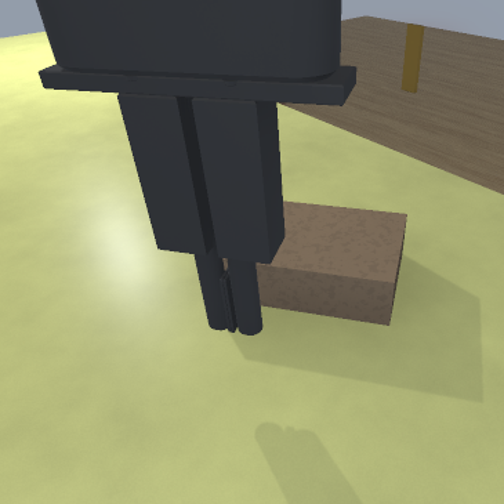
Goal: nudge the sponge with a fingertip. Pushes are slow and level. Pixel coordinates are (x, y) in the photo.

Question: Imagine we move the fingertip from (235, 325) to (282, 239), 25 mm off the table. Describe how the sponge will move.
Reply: It slides, and turns clockwise by about 15° (seen from above).
